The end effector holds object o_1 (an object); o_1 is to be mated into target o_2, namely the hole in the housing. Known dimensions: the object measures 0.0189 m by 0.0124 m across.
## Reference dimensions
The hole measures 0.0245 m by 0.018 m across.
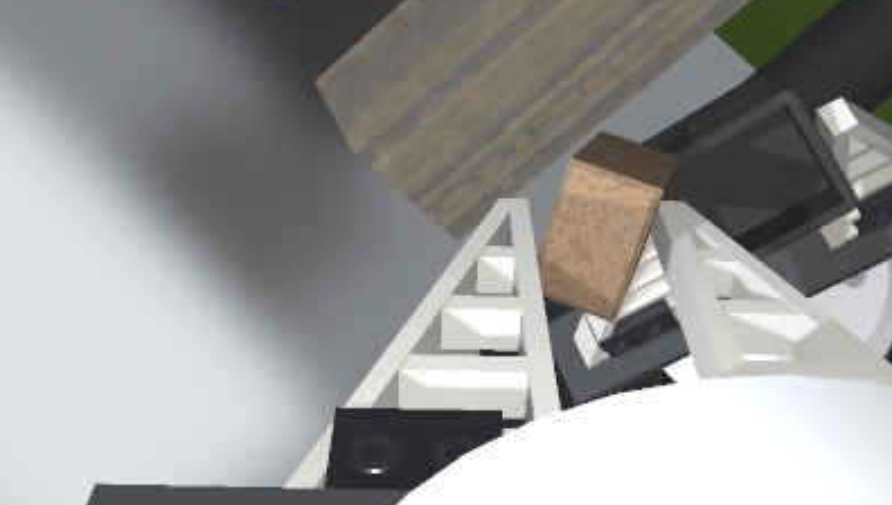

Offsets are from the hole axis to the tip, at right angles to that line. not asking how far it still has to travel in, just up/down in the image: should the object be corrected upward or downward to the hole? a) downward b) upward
b
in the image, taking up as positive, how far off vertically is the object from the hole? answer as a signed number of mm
-0.8 mm
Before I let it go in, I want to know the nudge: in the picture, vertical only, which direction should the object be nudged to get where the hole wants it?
Up
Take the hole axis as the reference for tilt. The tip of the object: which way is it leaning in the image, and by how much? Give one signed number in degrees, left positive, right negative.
-5.8°
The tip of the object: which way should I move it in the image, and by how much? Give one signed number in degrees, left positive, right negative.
5.8°
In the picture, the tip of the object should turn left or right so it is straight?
left
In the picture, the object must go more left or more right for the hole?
More right
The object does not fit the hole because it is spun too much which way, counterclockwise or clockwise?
counterclockwise
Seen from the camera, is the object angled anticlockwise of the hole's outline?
Yes
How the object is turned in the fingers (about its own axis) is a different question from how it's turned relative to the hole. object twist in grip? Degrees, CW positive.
+15.8°
